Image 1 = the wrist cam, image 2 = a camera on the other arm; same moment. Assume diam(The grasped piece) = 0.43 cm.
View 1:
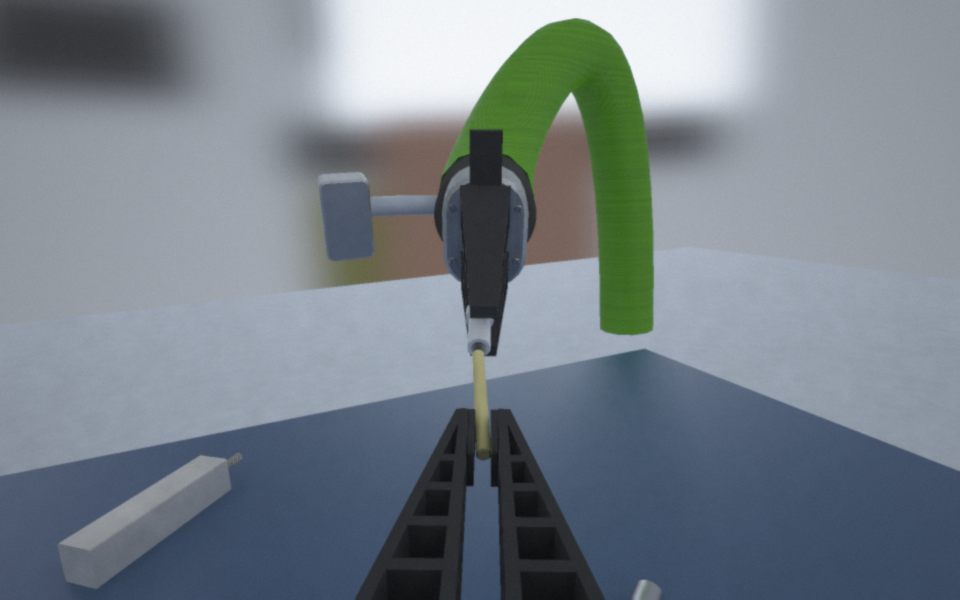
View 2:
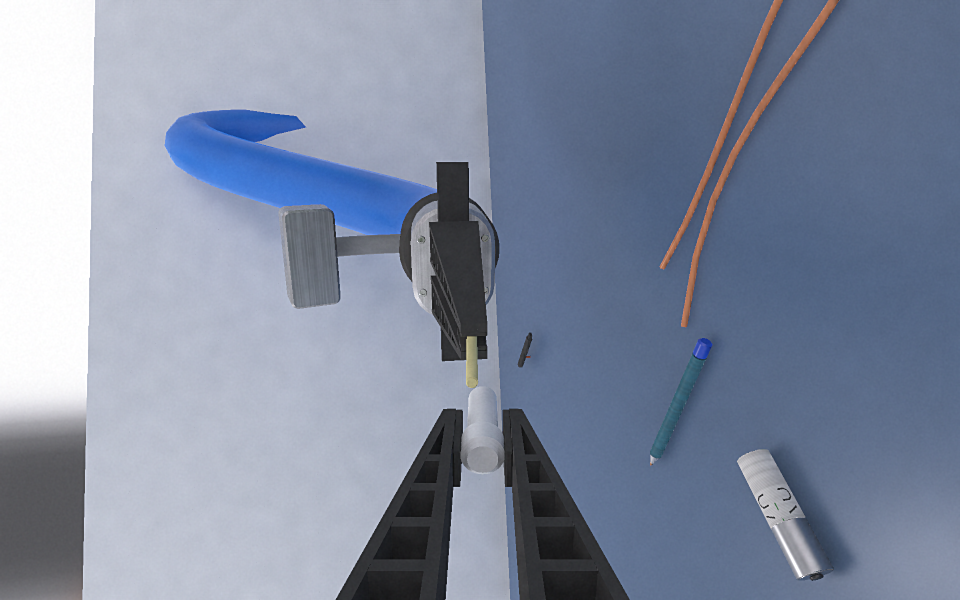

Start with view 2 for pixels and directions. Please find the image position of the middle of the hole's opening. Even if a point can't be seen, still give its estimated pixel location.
(482, 398)
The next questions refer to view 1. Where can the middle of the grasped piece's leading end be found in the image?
(478, 354)
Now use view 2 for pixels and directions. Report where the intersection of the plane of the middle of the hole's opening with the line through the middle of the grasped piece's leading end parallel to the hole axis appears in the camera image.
(471, 397)
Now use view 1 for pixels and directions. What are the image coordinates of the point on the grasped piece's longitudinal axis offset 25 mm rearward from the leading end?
(480, 392)
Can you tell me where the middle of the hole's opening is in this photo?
(478, 348)
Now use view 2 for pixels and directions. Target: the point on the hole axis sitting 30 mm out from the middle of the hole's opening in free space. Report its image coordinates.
(482, 358)
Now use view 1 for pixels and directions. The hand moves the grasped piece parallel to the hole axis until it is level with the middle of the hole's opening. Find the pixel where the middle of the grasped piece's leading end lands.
(478, 340)
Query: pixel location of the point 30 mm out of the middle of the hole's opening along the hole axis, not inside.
(477, 393)
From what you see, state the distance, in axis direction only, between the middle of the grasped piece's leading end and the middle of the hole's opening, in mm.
10.4
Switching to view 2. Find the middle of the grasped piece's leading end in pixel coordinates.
(472, 383)
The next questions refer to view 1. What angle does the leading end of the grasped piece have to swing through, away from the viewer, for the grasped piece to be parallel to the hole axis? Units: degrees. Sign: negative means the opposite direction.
-1
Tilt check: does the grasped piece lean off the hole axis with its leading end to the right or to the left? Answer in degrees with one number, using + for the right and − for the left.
-2
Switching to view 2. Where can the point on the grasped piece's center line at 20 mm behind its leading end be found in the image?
(471, 360)
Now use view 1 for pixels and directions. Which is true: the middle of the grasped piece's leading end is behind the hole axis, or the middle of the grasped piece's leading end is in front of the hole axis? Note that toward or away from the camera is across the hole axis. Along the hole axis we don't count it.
In front
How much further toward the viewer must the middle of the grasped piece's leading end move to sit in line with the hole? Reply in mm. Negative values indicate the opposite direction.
-3.7
